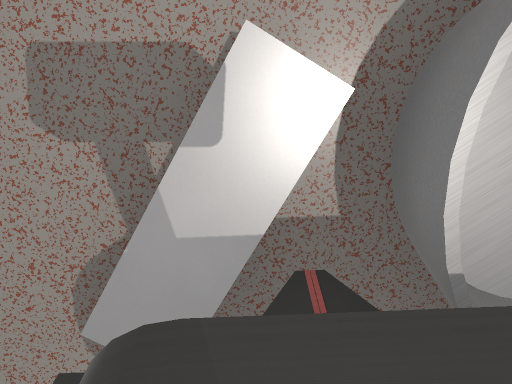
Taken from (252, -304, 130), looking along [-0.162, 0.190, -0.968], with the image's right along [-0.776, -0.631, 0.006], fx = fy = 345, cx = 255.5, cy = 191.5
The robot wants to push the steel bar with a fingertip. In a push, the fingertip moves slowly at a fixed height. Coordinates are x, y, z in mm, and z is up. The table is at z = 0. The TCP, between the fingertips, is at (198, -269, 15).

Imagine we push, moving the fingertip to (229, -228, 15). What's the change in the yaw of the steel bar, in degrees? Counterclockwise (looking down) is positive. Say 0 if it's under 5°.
-16
